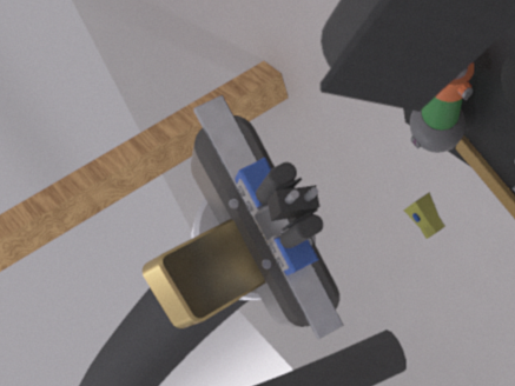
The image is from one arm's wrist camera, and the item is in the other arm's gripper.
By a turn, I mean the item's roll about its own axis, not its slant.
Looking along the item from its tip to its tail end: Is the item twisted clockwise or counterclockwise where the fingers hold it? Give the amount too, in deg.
clockwise, 17.7°
